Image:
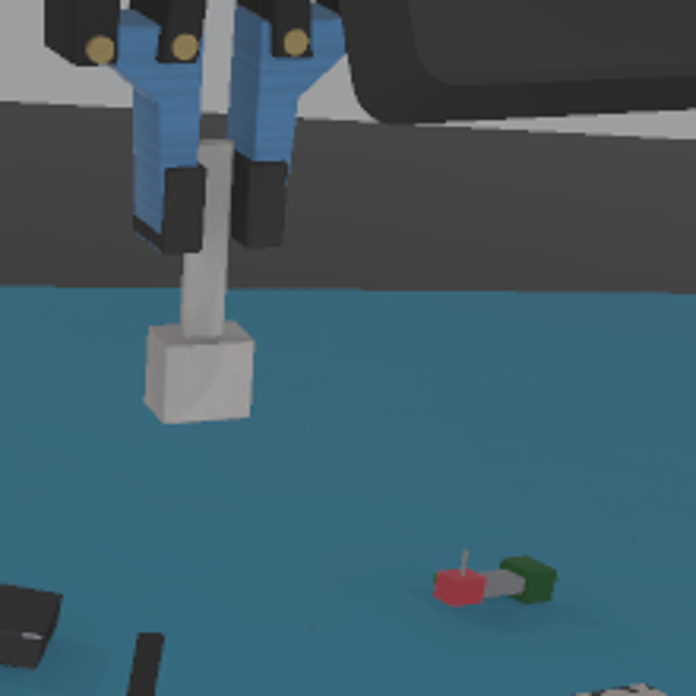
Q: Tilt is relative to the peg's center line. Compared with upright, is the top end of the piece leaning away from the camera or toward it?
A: toward

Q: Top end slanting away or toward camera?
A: toward

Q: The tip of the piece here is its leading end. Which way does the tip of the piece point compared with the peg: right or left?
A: Right
